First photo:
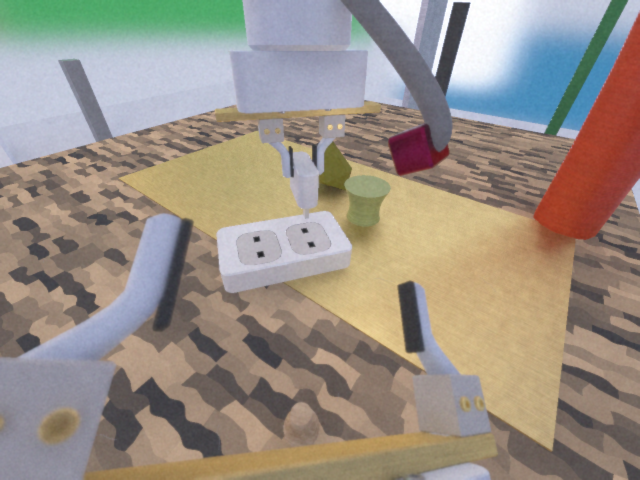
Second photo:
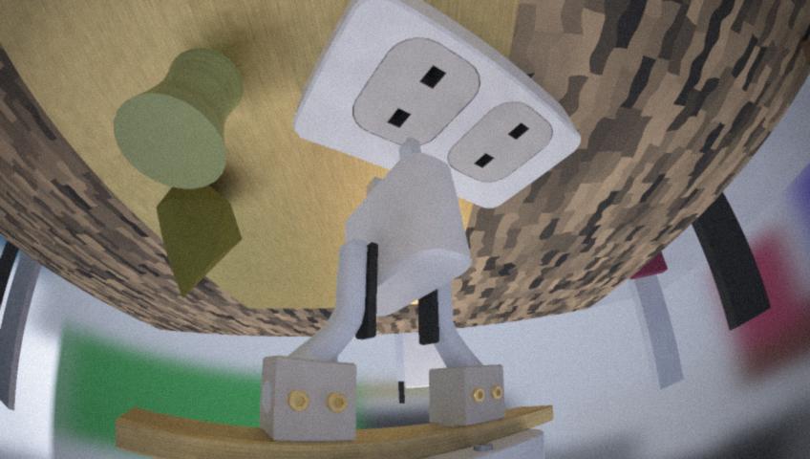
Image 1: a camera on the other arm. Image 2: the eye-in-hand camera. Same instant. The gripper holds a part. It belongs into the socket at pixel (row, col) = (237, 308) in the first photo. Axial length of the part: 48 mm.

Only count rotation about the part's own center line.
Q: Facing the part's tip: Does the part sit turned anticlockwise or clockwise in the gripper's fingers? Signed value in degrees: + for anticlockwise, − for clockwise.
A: 0.0
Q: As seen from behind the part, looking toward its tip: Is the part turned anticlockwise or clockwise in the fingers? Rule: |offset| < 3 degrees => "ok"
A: ok
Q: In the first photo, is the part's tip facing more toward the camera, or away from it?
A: Away
